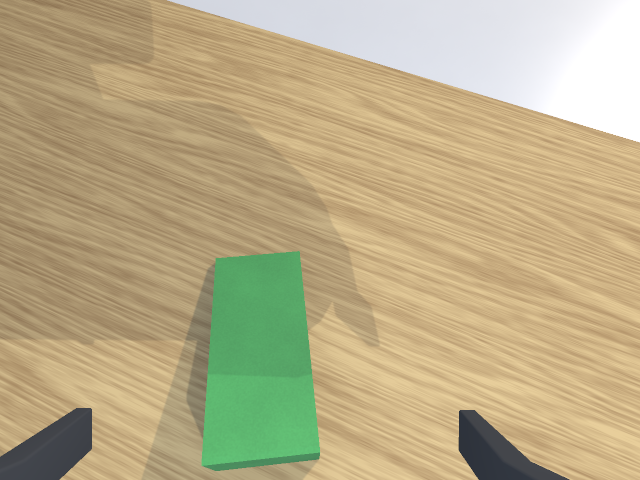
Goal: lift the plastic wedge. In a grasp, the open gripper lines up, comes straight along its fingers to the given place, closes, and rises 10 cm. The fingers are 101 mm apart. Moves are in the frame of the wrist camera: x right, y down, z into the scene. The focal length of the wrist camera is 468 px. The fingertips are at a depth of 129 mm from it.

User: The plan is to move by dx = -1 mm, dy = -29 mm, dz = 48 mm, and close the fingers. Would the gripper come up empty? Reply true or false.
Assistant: true

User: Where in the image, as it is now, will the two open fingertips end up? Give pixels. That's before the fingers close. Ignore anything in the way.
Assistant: [151, 301] and [419, 303]

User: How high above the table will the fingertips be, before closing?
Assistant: 18 mm
